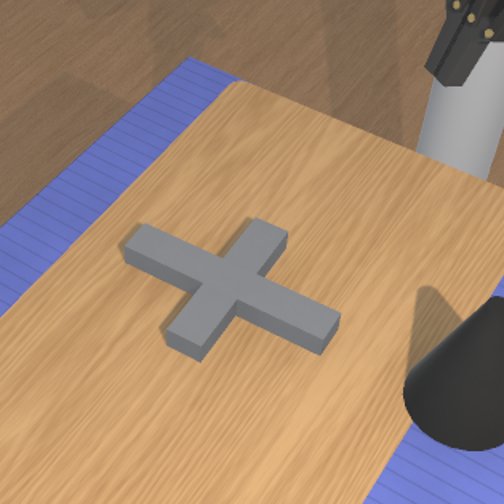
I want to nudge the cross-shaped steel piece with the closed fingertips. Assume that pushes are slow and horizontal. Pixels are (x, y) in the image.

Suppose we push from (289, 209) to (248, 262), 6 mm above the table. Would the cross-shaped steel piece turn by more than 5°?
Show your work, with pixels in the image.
In the image, it goes mostly down.
The center of mass is at (229, 286).
The push's line passes through the center of mass.
Pushing down, through the center of mass, slides it with almost no turn.
Answer: No.
